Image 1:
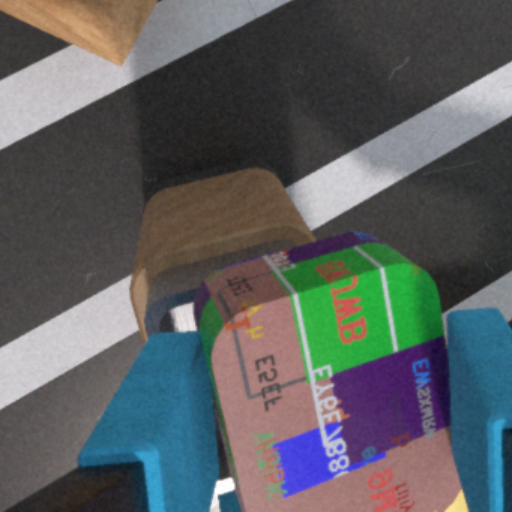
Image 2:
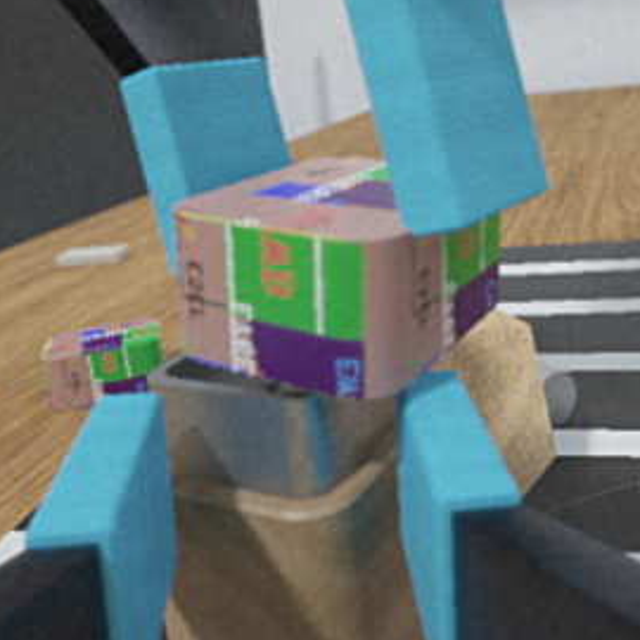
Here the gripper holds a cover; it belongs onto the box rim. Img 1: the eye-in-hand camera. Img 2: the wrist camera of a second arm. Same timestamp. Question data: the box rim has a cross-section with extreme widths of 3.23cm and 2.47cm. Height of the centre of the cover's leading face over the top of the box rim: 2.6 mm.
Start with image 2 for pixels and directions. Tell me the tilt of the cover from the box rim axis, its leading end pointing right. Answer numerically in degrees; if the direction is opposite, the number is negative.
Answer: -6
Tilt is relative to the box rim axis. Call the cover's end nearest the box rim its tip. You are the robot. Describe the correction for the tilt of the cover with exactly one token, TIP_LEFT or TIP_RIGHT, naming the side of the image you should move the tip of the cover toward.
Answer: TIP_RIGHT
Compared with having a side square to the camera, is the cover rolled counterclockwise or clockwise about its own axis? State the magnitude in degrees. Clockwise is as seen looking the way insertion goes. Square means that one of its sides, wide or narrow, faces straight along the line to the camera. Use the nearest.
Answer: 31° clockwise
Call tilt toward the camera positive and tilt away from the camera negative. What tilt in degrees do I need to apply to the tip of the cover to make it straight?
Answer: +3°
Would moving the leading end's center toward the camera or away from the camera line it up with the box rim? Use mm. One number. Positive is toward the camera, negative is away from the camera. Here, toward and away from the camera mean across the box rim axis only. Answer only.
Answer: -4.0
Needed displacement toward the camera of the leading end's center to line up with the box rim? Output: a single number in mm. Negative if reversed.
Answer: -4.0
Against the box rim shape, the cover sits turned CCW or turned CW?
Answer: CW
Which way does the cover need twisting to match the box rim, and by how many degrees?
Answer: Counterclockwise, 2°
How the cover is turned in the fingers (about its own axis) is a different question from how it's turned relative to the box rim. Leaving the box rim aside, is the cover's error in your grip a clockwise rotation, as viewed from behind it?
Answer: No
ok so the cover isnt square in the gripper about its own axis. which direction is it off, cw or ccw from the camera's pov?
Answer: ccw
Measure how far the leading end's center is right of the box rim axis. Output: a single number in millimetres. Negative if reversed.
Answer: 7.6
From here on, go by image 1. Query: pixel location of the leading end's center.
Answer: (311, 365)
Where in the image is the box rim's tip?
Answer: (253, 380)
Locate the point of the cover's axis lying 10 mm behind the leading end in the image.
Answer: (332, 395)
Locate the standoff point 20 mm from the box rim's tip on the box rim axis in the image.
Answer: (268, 458)
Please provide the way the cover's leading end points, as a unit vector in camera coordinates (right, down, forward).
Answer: [-0.38, -0.14, 0.91]
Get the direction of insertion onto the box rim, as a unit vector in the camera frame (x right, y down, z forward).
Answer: [-0.28, -0.17, 0.95]
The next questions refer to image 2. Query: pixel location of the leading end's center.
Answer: (349, 322)
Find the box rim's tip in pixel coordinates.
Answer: (291, 339)
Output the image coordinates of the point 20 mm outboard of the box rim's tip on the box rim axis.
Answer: (271, 189)
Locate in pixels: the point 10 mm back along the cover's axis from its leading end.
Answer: (348, 245)
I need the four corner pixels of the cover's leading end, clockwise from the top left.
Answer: (160, 352), (329, 264), (511, 296), (380, 412)
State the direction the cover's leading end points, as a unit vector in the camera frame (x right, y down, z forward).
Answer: [0.01, 0.97, 0.23]
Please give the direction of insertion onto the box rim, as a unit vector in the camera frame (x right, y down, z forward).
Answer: [0.11, 0.98, 0.18]
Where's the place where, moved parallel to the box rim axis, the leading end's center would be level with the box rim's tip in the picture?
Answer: (352, 342)
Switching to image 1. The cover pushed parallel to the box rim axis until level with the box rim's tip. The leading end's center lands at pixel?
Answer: (308, 357)
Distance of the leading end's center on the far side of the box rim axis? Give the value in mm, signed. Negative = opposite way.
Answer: -0.6
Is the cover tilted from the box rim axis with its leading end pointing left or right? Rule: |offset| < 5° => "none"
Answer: Left
